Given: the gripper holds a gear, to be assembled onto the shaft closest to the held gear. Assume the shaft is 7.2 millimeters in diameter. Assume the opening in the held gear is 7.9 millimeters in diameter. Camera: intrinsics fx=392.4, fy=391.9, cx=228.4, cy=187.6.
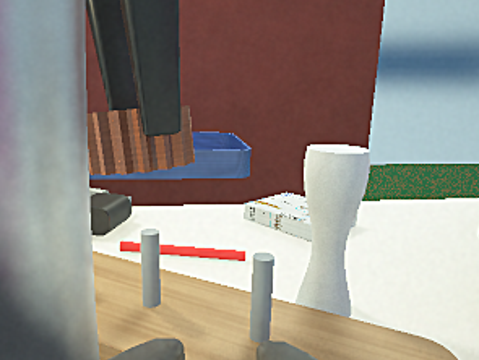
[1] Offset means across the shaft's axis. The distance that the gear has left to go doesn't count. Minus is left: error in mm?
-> -2 mm

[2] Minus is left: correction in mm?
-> 2 mm

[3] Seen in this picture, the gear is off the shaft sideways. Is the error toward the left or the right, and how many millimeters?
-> Toward the left, 2 mm

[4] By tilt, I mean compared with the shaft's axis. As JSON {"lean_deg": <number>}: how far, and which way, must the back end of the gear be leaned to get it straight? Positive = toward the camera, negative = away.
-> {"lean_deg": 5}

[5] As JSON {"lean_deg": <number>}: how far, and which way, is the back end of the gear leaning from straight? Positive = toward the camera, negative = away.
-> {"lean_deg": -5}

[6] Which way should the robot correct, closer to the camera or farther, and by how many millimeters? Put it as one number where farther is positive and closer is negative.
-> +8 mm

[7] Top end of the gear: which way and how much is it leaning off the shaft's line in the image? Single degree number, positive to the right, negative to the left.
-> -5°

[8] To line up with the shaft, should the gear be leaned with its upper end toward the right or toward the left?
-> Its upper end should be leaned toward the right.
